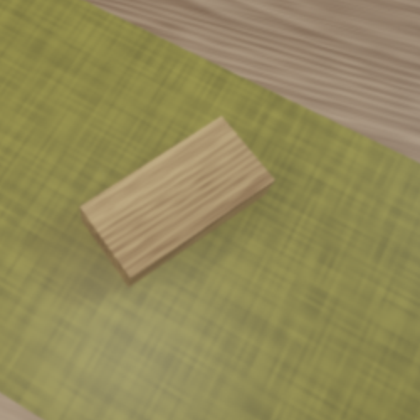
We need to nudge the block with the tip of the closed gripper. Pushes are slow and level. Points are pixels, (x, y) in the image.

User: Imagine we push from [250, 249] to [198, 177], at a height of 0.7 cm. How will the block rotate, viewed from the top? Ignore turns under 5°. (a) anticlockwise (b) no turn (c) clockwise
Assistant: a

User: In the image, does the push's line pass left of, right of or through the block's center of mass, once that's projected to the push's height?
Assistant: Right of it

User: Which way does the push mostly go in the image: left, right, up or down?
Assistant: up
